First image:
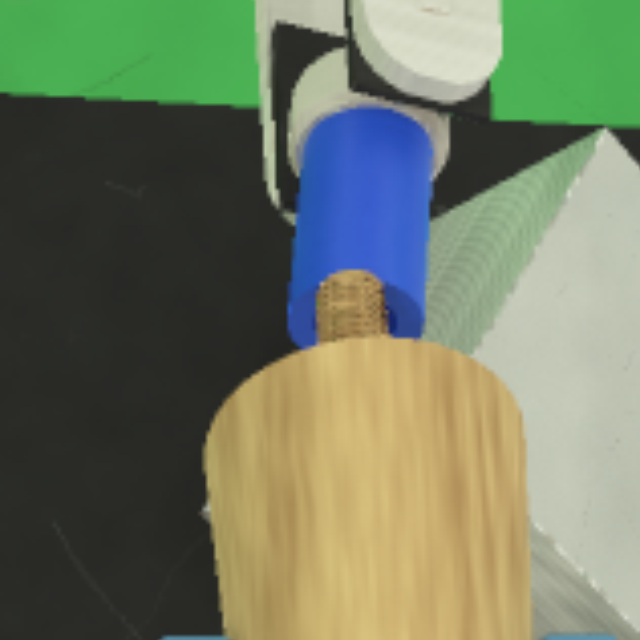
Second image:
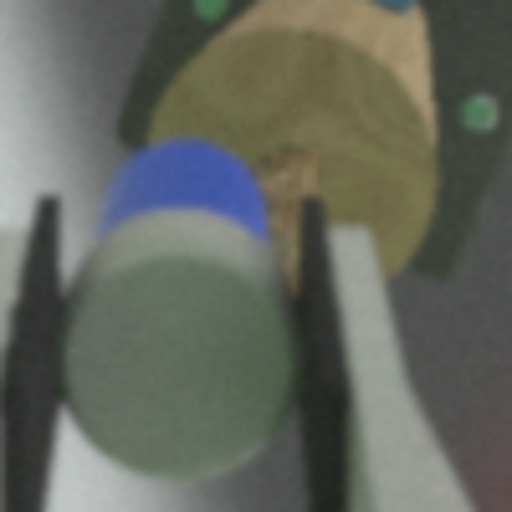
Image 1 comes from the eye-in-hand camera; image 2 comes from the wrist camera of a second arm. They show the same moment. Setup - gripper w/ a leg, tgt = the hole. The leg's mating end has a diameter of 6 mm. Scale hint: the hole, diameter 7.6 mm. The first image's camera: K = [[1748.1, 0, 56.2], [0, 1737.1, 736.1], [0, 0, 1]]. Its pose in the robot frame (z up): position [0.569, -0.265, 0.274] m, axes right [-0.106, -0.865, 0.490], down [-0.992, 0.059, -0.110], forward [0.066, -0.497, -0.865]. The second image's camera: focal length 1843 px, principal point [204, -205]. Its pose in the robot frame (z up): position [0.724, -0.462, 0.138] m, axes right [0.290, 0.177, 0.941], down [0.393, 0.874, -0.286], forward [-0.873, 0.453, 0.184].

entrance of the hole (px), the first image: [355, 323]
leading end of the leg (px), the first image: [349, 293]
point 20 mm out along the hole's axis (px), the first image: [342, 506]
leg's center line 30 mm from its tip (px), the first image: [370, 552]
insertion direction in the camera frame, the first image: [0.13, -0.90, 0.43]
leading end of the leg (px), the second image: [256, 250]
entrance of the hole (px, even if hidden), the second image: [183, 220]
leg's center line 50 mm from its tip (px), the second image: [328, 76]
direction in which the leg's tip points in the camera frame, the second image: [-0.18, 0.12, -0.98]
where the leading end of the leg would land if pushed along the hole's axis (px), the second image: [257, 258]
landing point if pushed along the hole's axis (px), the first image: [351, 276]

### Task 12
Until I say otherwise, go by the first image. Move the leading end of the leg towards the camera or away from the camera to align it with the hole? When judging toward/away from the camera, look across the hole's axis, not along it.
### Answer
away

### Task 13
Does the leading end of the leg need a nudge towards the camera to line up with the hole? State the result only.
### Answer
no

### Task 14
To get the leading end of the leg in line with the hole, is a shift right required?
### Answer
yes

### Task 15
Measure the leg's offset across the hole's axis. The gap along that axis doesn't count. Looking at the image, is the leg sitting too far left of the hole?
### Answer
Yes

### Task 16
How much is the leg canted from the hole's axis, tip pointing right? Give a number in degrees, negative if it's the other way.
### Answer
-5.7

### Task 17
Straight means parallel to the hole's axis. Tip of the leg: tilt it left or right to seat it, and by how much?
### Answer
Right by 5.7°

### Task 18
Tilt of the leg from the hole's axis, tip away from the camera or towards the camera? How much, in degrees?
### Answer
away, 8.6 deg

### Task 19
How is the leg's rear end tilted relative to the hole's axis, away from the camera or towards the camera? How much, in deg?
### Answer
towards, 8.6 deg
